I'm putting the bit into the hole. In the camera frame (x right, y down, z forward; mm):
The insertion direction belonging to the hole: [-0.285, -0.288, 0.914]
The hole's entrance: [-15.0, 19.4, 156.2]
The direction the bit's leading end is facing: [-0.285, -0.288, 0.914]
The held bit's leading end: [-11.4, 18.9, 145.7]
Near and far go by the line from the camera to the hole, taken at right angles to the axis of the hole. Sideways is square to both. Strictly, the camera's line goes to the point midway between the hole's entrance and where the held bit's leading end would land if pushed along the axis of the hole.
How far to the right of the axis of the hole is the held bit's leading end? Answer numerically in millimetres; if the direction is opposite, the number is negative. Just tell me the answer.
2

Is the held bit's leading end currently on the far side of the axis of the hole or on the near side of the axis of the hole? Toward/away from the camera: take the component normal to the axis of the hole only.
Near side

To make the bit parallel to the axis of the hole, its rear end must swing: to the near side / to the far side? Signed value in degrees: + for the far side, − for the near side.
0
